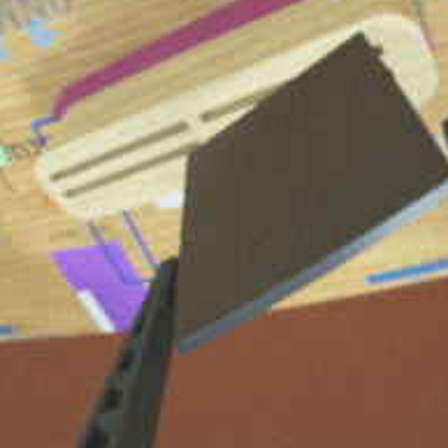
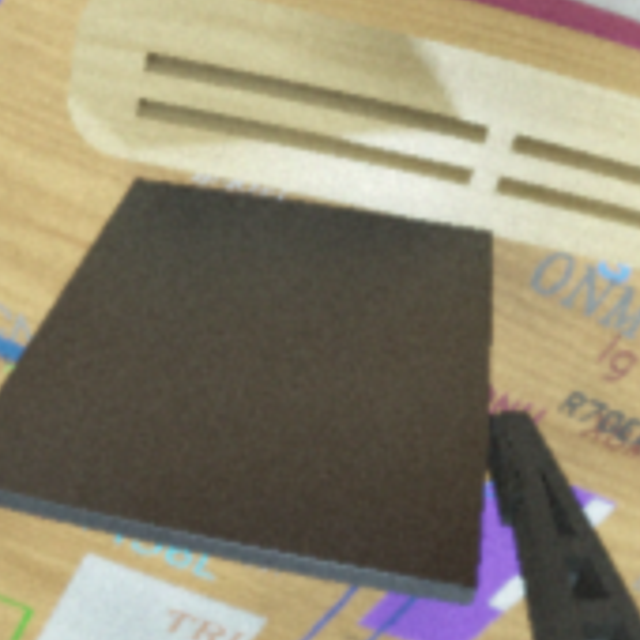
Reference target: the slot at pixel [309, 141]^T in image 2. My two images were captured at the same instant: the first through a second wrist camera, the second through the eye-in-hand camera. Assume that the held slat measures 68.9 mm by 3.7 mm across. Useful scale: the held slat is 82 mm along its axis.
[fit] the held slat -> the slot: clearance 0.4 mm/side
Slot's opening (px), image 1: (287, 85)
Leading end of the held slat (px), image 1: (273, 98)
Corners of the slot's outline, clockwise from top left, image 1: (197, 114), (380, 43), (385, 54), (203, 124)
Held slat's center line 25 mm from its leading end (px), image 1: (281, 136)
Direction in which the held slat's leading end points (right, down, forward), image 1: [-0.06, -0.47, 0.88]
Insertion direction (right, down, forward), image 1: [0.10, -0.59, 0.81]
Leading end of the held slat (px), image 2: (310, 209)
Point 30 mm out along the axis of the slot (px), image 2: (317, 218)
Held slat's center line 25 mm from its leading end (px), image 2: (286, 284)
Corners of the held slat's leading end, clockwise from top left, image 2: (135, 176), (493, 229), (490, 246), (136, 192)
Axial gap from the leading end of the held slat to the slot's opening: 16.1 mm
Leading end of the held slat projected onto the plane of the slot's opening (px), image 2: (306, 169)
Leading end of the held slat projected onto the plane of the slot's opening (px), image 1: (277, 72)
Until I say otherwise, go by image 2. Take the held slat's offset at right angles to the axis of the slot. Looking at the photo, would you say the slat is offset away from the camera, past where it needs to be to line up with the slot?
Yes
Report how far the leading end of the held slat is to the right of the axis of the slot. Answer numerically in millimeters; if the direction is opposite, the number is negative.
-1.0
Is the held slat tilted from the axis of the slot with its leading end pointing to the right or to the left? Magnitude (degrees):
12 deg right
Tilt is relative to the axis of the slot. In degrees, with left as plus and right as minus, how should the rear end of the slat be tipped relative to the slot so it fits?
-12°
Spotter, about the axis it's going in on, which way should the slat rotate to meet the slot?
Clockwise
